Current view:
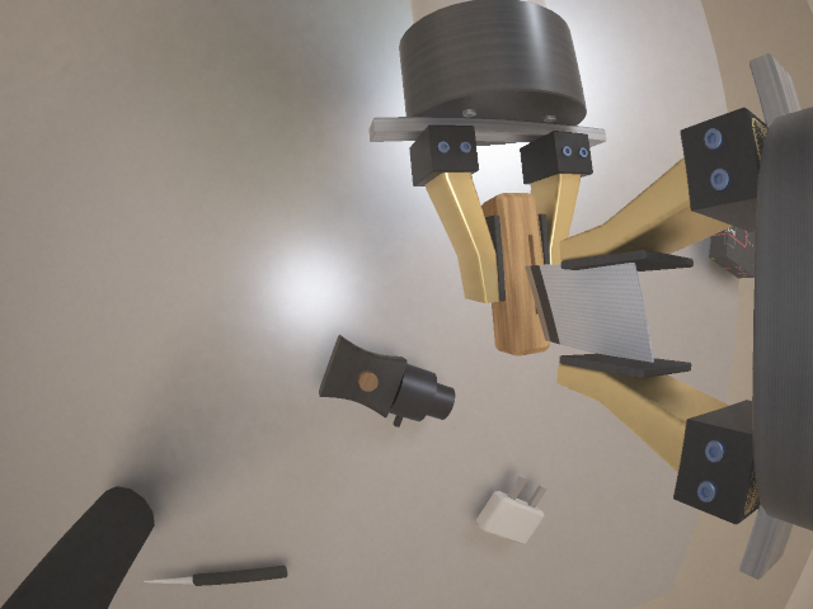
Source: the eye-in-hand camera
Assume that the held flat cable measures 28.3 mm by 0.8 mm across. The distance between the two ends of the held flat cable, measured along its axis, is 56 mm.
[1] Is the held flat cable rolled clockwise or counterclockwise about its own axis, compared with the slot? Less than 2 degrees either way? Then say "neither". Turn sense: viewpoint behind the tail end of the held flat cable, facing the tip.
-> Counterclockwise
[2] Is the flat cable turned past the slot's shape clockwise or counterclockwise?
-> counterclockwise
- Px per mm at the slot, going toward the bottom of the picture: 2.7
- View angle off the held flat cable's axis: 30 degrees
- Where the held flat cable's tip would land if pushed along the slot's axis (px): (531, 303)
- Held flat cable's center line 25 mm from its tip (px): (576, 308)
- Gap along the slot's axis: 3.6 mm
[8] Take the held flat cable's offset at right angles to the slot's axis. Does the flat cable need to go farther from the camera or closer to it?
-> Farther from the camera, by 1.9 mm.
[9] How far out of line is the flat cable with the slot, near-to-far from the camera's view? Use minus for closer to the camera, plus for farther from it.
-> -1.9 mm
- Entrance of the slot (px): (534, 274)
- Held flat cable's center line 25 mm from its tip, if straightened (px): (576, 305)
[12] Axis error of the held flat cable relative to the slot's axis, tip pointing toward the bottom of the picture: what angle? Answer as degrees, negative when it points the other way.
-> -2
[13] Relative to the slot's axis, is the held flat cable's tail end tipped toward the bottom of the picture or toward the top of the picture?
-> Down
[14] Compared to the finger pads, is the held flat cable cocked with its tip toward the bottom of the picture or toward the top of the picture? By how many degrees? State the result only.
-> Up, 4 degrees
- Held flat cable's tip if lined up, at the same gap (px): (539, 274)
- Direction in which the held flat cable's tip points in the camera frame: [-0.20, -0.08, 0.98]
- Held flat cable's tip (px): (536, 303)
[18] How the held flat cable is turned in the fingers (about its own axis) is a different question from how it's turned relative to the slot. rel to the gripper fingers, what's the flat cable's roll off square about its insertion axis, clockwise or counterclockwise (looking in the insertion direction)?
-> counterclockwise
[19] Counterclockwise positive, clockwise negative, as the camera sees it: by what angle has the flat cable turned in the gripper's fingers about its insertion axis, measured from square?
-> 21°
